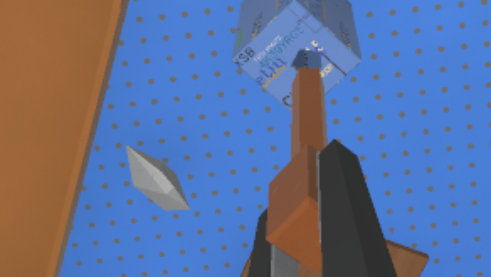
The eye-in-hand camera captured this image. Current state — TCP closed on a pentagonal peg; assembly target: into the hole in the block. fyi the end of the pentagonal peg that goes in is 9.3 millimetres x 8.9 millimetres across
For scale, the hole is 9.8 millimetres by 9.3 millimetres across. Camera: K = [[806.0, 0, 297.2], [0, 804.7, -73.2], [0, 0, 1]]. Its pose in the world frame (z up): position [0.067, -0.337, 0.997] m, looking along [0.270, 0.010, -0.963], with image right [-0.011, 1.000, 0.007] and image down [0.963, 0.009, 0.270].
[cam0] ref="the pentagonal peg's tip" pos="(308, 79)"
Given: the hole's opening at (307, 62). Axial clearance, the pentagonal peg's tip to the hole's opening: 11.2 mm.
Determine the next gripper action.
Roll the pentagonal peg 5 degrees clockwise, as seen from its rear end. Then guide it straight in.

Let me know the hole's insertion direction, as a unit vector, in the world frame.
[0.00, 0.00, -1.00]
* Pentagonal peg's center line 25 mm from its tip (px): (309, 124)
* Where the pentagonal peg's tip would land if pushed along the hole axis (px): (307, 62)
